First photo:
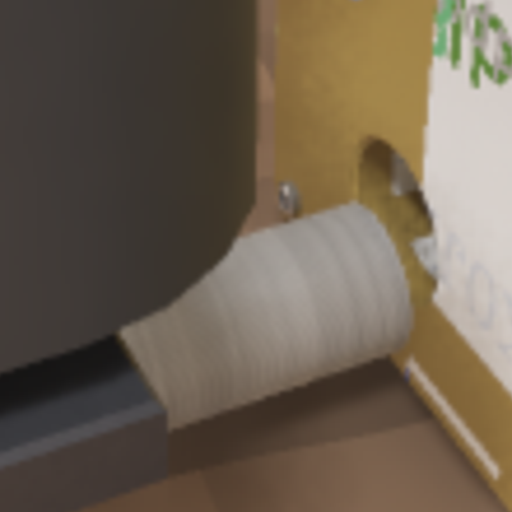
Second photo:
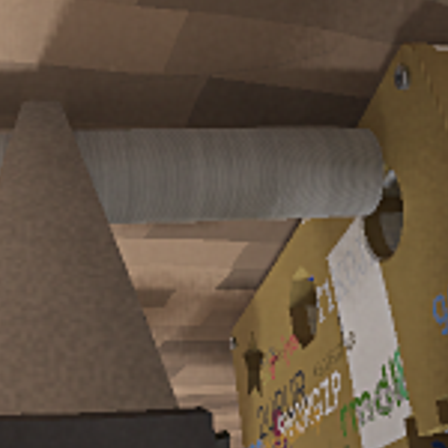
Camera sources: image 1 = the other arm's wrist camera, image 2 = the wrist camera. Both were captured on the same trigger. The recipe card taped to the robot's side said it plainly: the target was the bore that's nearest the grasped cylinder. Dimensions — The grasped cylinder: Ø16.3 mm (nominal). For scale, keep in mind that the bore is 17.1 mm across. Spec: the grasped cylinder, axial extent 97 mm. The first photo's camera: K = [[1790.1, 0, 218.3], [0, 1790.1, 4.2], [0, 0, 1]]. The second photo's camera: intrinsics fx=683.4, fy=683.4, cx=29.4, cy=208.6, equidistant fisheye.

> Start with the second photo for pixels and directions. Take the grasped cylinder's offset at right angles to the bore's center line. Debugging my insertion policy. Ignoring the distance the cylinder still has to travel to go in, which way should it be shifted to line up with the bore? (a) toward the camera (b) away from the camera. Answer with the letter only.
a
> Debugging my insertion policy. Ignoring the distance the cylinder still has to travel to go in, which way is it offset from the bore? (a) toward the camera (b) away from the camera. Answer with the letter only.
b
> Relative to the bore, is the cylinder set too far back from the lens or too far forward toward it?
Too far back from the lens, 3.1 mm.
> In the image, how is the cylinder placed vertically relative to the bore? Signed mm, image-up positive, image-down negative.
+7.3 mm
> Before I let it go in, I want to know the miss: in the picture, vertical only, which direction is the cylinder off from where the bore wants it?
Up
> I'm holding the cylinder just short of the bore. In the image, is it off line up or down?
up
